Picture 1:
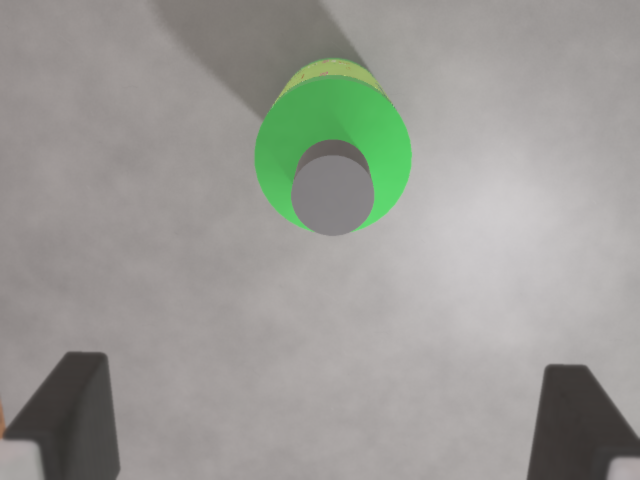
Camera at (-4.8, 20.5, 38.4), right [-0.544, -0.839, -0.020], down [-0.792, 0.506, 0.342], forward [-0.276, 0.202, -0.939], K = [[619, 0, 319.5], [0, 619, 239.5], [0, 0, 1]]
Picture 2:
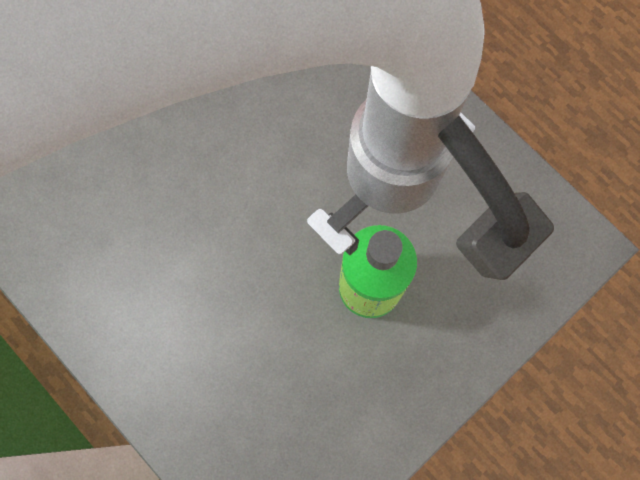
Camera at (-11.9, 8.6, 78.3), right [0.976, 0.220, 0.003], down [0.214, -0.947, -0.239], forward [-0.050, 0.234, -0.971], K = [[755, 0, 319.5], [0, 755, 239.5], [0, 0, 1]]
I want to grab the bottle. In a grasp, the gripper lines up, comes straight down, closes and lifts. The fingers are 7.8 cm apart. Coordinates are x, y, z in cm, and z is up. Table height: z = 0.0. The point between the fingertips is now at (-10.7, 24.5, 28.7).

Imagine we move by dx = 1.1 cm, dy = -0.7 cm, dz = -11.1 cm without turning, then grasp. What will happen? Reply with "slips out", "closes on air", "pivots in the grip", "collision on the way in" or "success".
success
